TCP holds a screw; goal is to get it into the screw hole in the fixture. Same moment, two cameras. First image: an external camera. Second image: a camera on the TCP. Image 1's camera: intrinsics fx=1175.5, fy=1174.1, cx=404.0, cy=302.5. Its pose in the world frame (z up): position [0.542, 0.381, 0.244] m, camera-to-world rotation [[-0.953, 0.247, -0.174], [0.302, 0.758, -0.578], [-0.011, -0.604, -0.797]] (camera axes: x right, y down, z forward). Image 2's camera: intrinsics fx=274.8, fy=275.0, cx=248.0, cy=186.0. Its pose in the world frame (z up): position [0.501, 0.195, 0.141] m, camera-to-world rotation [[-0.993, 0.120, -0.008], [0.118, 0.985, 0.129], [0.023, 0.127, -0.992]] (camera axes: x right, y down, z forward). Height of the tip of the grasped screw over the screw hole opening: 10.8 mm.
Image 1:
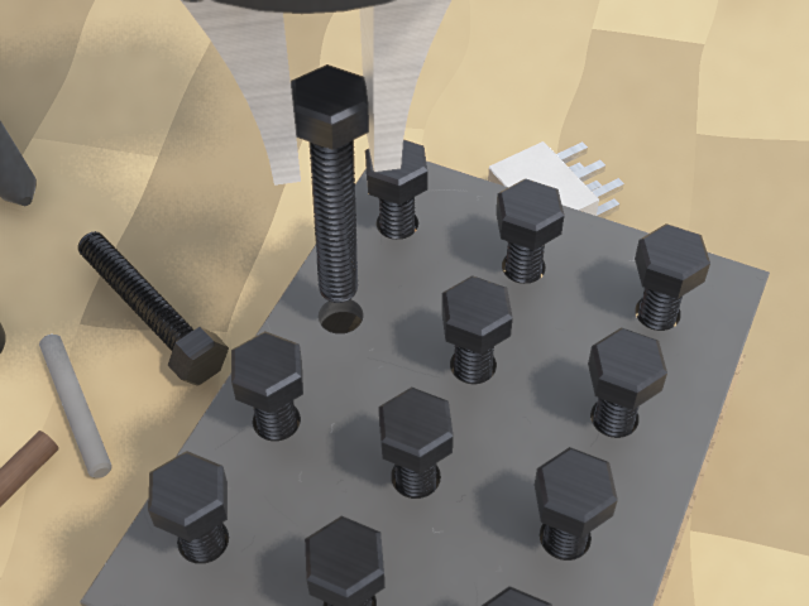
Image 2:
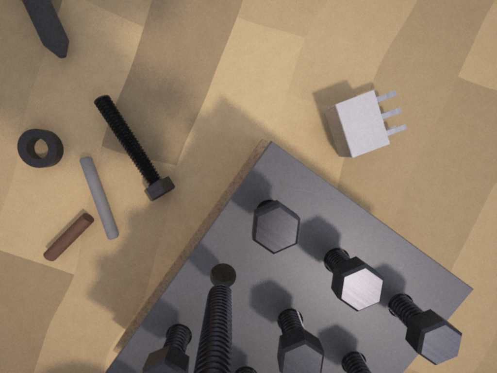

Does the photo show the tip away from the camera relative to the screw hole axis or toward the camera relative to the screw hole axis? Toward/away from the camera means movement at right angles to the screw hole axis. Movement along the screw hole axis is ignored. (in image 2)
away

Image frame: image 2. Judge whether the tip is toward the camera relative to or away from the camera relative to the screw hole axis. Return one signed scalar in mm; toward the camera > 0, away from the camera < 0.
-1

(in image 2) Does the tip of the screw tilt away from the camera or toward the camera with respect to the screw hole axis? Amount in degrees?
0°

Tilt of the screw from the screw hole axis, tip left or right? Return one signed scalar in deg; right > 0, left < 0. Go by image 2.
-2
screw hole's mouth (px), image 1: (340, 315)
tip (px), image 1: (338, 288)
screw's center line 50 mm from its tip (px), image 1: (329, 103)
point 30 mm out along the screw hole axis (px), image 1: (332, 220)
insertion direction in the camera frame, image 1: [0.01, 0.60, 0.80]
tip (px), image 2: (220, 295)
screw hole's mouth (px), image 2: (222, 276)
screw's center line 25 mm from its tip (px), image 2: (214, 352)
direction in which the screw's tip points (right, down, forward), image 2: [-0.05, -0.13, 0.99]
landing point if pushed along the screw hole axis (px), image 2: (222, 279)
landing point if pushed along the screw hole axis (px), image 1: (341, 320)

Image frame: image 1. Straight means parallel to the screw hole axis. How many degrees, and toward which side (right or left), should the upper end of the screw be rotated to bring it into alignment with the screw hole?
2° to the left

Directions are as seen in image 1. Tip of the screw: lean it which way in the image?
Right
